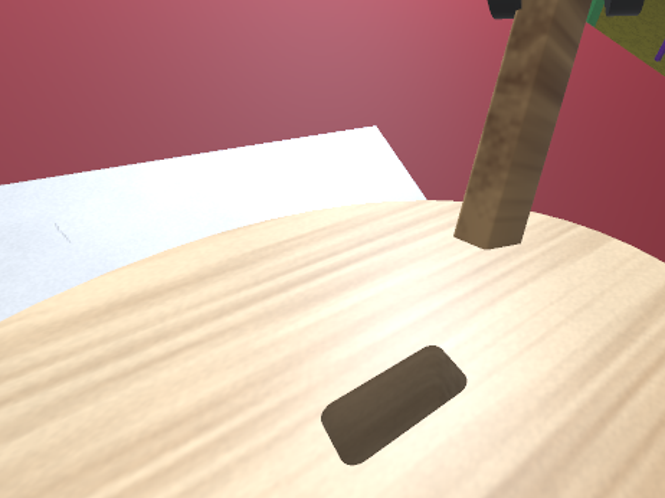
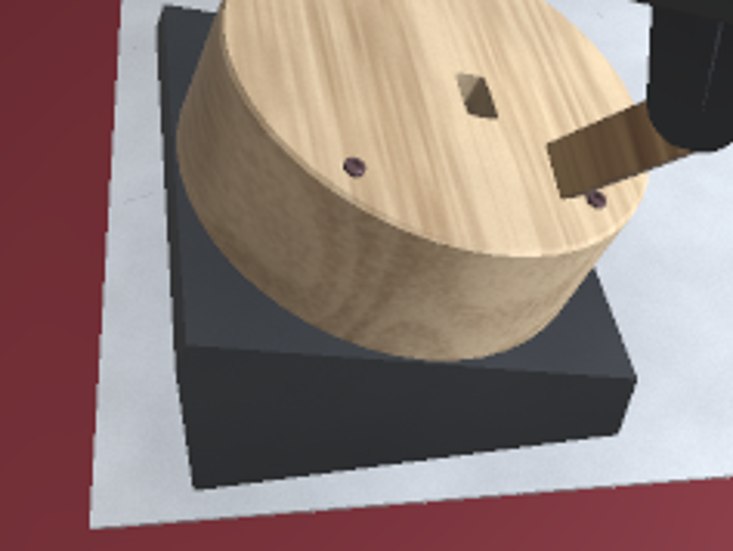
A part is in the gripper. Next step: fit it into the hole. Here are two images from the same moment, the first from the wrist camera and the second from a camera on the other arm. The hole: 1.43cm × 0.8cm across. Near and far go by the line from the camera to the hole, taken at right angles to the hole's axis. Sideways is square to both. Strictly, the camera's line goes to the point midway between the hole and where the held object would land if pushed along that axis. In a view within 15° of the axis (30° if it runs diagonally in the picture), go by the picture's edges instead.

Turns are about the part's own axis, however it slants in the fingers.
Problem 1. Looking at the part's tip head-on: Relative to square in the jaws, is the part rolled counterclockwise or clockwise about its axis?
counterclockwise
